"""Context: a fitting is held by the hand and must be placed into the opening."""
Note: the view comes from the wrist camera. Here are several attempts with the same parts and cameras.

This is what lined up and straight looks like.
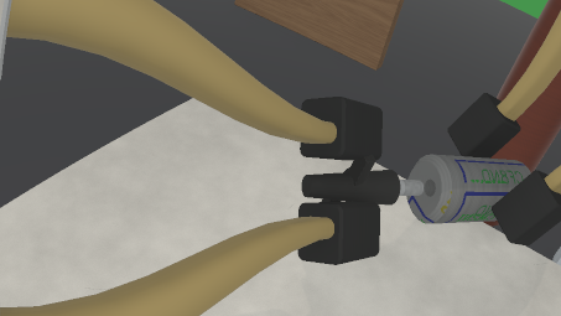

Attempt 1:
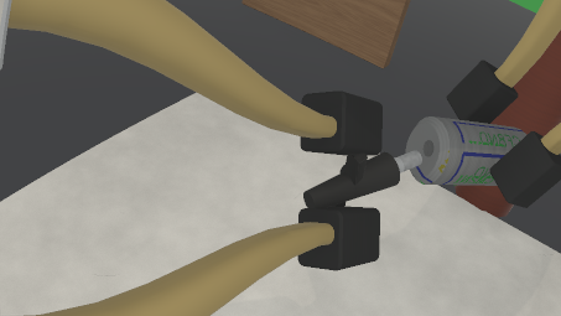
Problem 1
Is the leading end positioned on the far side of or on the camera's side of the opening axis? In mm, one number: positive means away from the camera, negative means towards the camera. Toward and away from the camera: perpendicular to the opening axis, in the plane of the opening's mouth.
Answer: -2.8
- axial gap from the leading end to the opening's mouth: 5.4 mm

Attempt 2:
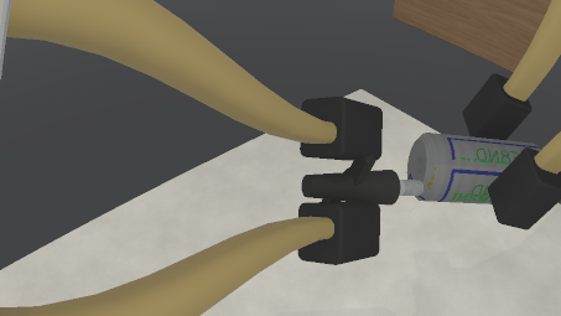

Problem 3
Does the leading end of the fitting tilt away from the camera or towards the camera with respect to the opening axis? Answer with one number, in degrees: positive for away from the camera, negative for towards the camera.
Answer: 19

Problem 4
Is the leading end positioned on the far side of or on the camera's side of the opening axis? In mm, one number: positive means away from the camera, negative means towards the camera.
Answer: -3.8
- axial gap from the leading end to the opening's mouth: 1.3 mm

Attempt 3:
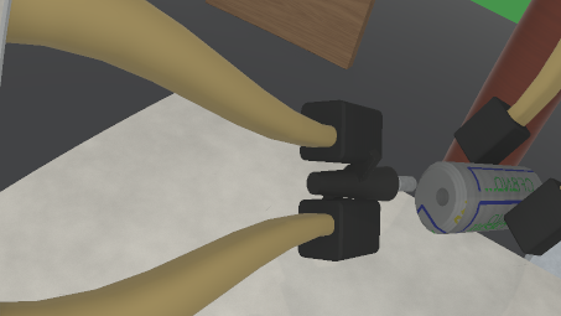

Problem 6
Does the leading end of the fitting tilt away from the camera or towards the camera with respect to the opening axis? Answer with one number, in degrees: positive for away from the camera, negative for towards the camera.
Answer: 7

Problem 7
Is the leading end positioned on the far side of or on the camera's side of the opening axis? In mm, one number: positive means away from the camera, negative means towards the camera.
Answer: 9.0
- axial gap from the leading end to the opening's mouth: 1.1 mm

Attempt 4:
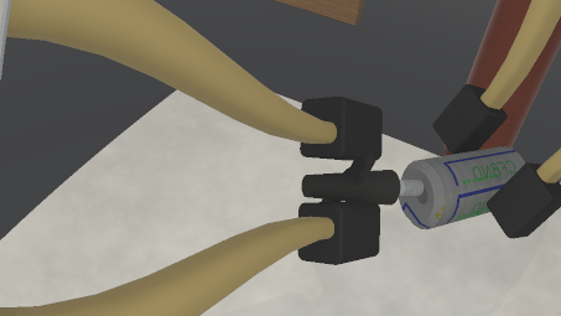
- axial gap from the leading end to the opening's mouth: 0.6 mm

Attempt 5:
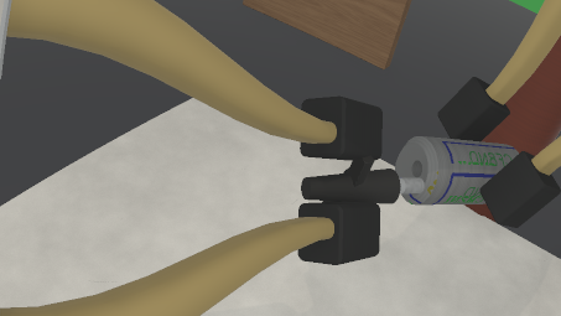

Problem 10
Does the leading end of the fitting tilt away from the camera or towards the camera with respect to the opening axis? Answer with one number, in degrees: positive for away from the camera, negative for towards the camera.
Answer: 0

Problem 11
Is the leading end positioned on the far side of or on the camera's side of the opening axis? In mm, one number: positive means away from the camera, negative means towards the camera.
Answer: -3.1
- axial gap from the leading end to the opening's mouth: 1.5 mm

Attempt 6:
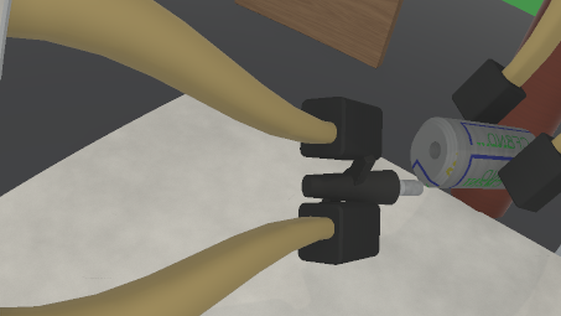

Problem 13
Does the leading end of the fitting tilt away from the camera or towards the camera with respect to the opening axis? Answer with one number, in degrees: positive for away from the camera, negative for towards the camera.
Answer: 0

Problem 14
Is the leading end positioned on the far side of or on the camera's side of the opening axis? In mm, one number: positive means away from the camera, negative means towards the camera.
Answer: 2.6
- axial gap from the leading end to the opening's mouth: 2.1 mm

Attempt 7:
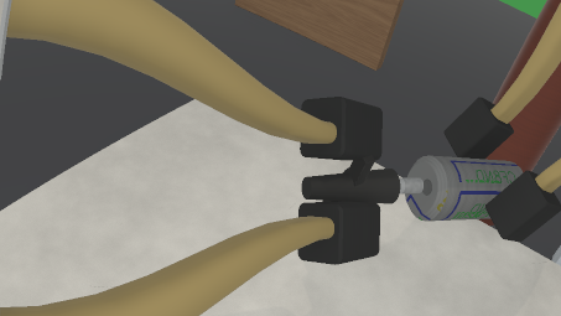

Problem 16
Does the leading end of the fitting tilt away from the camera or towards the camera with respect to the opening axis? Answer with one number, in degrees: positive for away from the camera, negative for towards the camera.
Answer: 0

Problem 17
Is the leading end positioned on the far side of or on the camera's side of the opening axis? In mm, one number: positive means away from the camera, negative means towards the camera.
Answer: -6.0
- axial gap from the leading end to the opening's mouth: 7.4 mm
